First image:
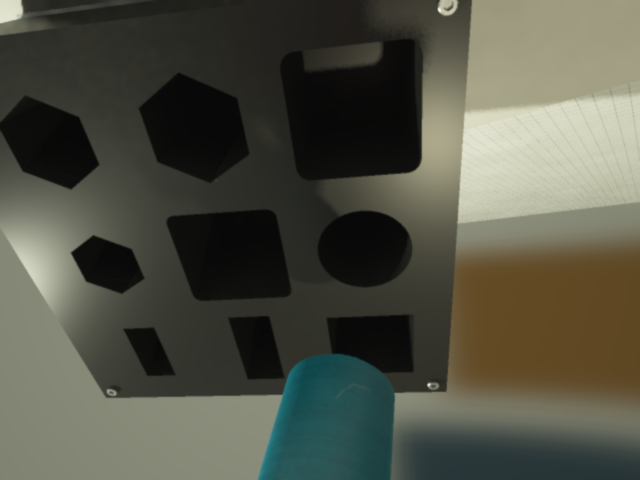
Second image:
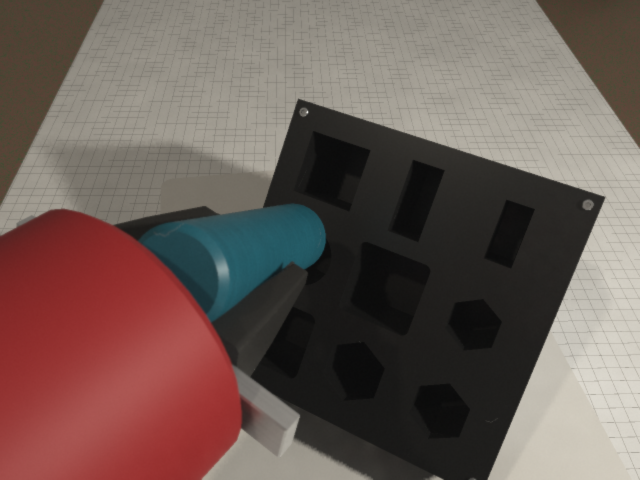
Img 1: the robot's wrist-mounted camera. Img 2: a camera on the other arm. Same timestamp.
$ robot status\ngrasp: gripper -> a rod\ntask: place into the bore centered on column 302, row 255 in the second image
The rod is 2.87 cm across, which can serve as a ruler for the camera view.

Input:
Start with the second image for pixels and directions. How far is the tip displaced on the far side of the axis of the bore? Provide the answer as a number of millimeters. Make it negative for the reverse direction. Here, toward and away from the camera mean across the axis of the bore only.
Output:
-13.7

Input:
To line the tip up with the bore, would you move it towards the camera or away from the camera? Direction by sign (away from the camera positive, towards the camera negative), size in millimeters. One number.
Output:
13.7

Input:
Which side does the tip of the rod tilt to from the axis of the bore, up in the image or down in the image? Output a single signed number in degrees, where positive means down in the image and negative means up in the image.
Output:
-4

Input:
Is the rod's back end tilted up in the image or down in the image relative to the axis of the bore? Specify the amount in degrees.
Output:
4 deg down

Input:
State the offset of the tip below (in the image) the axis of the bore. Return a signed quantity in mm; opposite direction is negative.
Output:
-9.0

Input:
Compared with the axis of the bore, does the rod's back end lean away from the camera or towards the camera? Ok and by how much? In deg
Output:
5 deg towards

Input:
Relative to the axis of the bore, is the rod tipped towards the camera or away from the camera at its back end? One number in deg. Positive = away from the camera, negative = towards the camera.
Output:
-5

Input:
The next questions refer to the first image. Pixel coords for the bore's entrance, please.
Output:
[364, 251]

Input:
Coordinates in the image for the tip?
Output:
[341, 386]

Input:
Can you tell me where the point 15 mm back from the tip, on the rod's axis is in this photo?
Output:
[332, 437]

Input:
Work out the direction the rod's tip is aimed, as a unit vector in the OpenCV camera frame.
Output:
[0.18, -0.54, 0.82]

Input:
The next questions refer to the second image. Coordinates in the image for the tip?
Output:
[294, 236]

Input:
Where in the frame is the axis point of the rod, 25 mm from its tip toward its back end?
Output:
[276, 243]

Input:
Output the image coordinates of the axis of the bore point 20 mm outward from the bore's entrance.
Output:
[287, 257]

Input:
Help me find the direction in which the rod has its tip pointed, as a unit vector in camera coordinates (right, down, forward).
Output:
[0.24, -0.11, 0.96]

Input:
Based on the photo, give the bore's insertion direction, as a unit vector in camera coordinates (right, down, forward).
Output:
[0.34, -0.04, 0.94]

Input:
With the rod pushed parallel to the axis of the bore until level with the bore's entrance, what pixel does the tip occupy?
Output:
[325, 233]

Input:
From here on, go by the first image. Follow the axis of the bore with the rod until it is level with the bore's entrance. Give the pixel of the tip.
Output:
[344, 286]

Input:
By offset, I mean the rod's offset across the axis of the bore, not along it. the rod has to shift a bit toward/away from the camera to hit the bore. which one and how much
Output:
toward, 15.0 mm

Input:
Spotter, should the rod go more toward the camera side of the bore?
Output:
Yes
